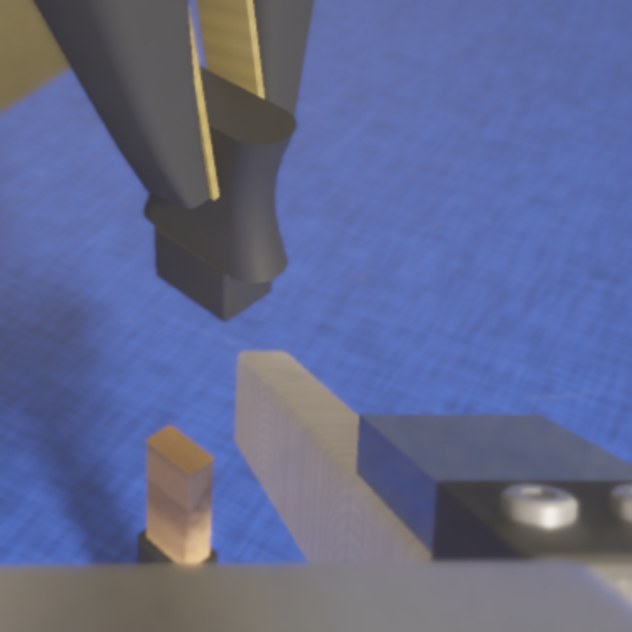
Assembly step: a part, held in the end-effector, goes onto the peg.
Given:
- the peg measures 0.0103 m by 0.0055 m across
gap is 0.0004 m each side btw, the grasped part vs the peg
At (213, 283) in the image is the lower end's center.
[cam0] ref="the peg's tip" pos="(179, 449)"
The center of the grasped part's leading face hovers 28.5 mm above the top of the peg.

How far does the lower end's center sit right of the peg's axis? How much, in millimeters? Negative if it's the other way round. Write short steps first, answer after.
Lower end at (213, 283), peg at (179, 449)
Gap along the axis ≈ 28.5 mm
Pushed straight on, it lands at (206, 429)
Its miss has a component of 25.8 px right
Scale that way ≈ 6.37 px/mm
Offset = 25.8 / 6.37 = 4.1 mm
Answer: 4.1

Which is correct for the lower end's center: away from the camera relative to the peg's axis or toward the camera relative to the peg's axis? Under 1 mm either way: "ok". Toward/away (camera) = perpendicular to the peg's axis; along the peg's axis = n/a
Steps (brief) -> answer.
Lower end at (213, 283), peg at (179, 449)
Gap along the axis ≈ 28.5 mm
Pushed straight on, it lands at (206, 429)
Its miss has a component of 21.1 px away from the camera
Scale that way ≈ 4.44 px/mm
Offset = 21.1 / 4.44 = 4.8 mm
Answer: Away

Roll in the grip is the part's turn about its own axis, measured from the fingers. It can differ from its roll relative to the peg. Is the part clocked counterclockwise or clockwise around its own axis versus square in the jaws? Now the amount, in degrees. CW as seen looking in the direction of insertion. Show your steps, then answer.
Across its lower end, its midline runs from (188, 299) to (237, 268)
Square in the fingers, that would run from (188, 299) to (236, 267)
So it's rolled about 0°
Answer: 0°

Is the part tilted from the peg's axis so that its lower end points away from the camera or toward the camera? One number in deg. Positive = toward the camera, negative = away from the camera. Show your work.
If it were straight, the part would be seen about 54° from end-on
It's seen about 48° from end-on
Its rear end leans 54 - 48 = 6° toward the camera, so its lower end points away from the camera
Answer: -6

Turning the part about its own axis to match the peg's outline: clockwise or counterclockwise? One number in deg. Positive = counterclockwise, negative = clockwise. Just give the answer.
-1

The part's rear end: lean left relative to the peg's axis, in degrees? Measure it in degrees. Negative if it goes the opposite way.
2

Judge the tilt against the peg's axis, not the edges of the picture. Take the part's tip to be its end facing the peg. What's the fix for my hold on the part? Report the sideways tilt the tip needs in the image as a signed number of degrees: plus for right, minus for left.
-2°

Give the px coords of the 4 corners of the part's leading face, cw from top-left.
(153, 275), (202, 245), (273, 291), (225, 325)

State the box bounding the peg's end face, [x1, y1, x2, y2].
[144, 424, 215, 475]

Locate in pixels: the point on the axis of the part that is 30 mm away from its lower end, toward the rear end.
(214, 102)

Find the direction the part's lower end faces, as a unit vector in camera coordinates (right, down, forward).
[0.04, 0.72, 0.69]

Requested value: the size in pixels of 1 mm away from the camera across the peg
4.5

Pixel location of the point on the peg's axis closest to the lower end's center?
(183, 302)

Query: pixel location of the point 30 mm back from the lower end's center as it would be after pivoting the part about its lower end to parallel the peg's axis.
(221, 90)
